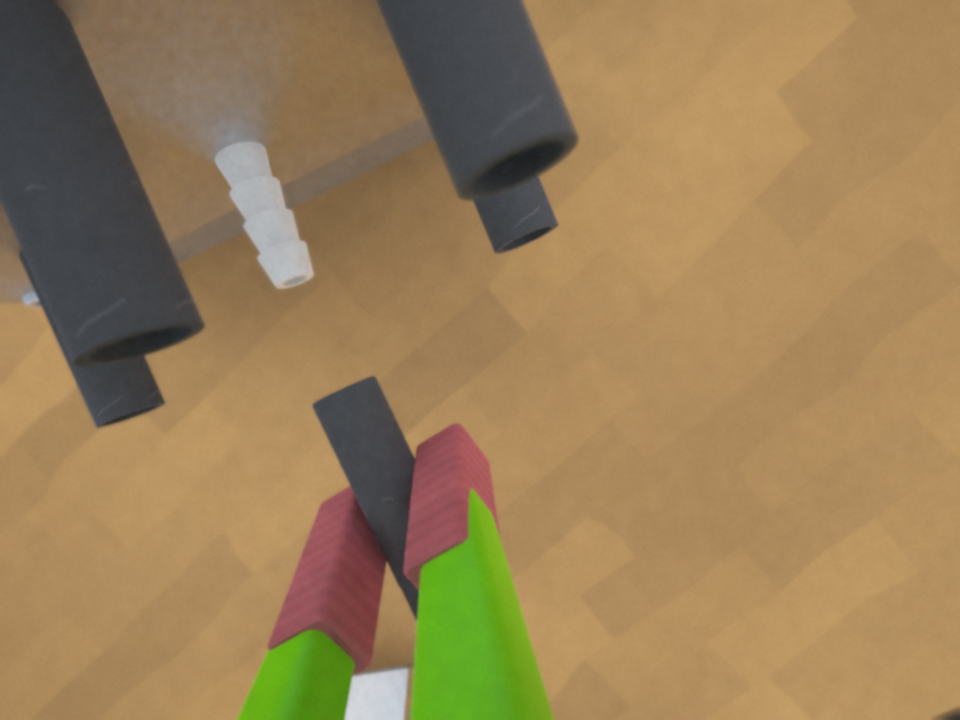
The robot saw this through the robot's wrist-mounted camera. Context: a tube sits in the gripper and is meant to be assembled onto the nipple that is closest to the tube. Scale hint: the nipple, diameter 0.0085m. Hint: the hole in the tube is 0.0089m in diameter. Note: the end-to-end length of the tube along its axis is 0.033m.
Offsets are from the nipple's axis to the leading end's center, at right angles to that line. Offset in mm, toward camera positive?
5 mm

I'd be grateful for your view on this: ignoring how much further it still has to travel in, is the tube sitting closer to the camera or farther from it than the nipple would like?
closer

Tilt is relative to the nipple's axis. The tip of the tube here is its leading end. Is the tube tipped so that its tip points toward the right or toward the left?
Its tip points toward the left.
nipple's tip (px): (295, 280)
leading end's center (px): (343, 389)
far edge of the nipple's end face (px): (296, 285)
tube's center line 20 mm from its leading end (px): (395, 497)
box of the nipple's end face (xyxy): [276, 273, 313, 288]
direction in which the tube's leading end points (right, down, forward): [-0.43, -0.90, -0.01]
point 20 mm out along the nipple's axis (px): (340, 386)
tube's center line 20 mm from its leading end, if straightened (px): (391, 498)
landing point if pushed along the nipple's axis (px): (293, 274)
